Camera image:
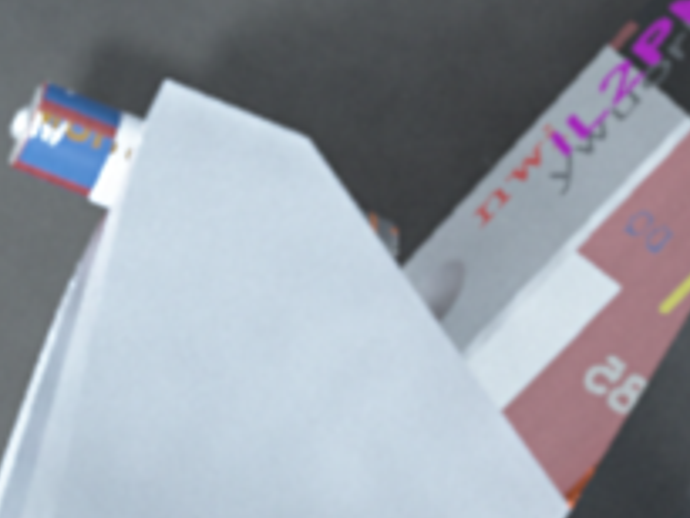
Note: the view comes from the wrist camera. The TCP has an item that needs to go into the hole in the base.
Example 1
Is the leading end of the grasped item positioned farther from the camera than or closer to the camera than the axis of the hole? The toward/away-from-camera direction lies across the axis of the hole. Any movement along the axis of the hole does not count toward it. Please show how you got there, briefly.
Tip at [377, 265], hole at [432, 299]
Gap along the axis ≈ 9.6 mm
Pushed straight in, it lands at [438, 311]
Its miss has a component of 12.6 px closer to the camera
Scale that way ≈ 3.6 px/mm
Offset = 12.6 / 3.6 = 3.5 mm
Answer: Closer
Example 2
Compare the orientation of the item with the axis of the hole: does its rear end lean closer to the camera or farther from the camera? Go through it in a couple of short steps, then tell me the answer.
If it were straight, the item would be seen about 68° from end-on
It's seen about 72° from end-on
Its rear end leans 72 - 68 = 4° farther from the camera, so its tip points closer to the camera
Answer: Farther
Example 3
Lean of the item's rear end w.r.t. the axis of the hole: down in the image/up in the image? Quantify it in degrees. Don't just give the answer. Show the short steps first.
Tip at [377, 265]
30 mm back along its center line: [140, 169]
If it were straight, that would be at [176, 113]
The difference has a component of 67.0 px down in the image
At about 8.84 px/mm, that's 67.0 / 8.84 = 7.6 mm
Its rear end leans asin(7.6 / 30) = 15° that way, so its tip points up in the image
Answer: 15 degrees down
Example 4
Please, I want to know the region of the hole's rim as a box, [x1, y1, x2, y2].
[399, 260, 465, 339]
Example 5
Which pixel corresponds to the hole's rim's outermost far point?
[416, 287]
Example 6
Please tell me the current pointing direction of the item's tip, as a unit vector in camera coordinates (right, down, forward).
[0.92, 0.38, 0.12]
